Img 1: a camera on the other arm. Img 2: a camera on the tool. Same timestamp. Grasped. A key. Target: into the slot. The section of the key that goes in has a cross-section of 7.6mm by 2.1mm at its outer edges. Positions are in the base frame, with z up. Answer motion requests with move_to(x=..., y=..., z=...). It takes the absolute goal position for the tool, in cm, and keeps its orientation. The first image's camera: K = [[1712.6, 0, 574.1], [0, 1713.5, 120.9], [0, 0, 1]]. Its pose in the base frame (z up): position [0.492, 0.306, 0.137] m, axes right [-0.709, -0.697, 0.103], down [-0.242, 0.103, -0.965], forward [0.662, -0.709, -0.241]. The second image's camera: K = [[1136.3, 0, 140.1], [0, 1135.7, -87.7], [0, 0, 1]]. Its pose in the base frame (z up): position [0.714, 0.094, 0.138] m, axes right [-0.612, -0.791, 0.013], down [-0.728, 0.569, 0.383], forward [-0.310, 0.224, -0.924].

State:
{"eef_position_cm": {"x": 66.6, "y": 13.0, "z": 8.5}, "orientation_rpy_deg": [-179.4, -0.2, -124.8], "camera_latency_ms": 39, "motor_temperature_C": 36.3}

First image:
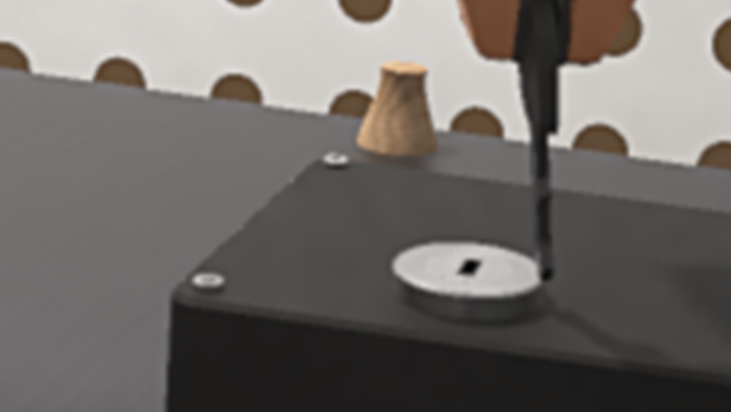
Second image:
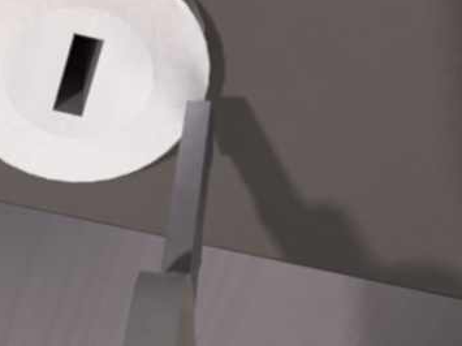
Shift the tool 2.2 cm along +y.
move_to(x=66.6, y=15.2, z=8.5)

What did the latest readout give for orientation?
[-179.4, -0.2, -124.8]
